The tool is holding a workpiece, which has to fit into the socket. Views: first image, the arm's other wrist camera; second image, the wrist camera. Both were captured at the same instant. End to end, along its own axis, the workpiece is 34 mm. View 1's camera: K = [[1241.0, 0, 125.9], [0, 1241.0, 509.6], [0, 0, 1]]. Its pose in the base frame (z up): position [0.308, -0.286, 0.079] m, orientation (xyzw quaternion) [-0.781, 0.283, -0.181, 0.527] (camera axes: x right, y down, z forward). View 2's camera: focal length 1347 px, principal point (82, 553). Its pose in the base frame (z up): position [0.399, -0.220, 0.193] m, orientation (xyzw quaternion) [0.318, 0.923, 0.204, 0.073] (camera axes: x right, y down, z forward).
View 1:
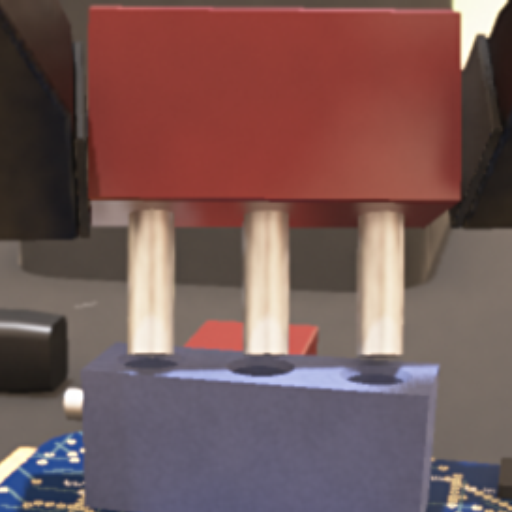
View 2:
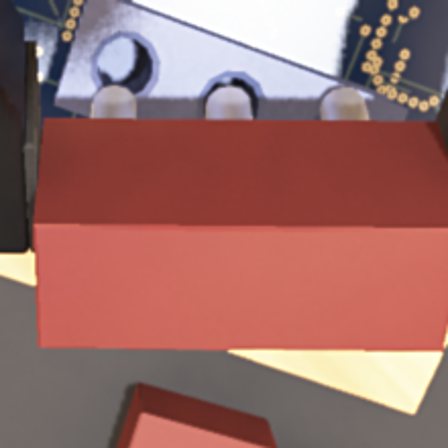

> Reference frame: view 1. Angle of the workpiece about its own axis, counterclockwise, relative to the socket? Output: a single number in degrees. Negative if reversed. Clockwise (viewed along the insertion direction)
19

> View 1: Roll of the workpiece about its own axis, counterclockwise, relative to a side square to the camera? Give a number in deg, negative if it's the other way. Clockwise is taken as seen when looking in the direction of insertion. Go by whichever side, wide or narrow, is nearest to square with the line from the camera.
7

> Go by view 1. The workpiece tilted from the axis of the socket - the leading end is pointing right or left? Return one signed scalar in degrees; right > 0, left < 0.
1

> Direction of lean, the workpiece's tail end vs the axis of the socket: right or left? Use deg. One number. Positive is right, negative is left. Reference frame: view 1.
-1

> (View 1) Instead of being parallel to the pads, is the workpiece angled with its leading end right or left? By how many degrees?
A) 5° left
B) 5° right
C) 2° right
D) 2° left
D

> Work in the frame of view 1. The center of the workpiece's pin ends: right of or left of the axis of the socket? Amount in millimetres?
Right, 0.5 mm

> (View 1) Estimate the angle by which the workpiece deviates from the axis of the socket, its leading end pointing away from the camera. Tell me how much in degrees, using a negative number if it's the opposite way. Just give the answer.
-21

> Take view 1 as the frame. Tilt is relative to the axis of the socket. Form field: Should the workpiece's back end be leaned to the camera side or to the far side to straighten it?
The back end should be leaned 21° to the camera side.
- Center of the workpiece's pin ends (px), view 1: (265, 355)
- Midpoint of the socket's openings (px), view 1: (260, 367)
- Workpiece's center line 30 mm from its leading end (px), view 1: (267, 65)
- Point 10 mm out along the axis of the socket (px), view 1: (262, 272)
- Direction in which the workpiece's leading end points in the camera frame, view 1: [0.00, 1.00, 0.03]
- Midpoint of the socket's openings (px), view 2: (231, 107)
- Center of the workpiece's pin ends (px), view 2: (228, 107)
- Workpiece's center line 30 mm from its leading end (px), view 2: (243, 269)
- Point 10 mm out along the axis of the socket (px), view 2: (241, 119)
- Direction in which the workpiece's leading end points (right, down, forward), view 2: [0.03, -0.72, 0.70]
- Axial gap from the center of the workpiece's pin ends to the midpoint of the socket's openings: 1.3 mm
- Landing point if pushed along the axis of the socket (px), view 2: (227, 106)
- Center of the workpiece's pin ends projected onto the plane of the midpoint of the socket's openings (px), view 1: (265, 367)
